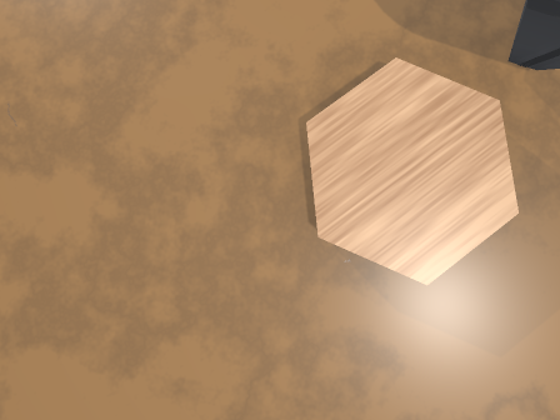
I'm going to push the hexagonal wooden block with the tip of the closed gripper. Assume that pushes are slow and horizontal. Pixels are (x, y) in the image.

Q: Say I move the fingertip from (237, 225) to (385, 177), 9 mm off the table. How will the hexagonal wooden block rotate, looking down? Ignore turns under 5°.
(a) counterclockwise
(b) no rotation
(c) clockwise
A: b
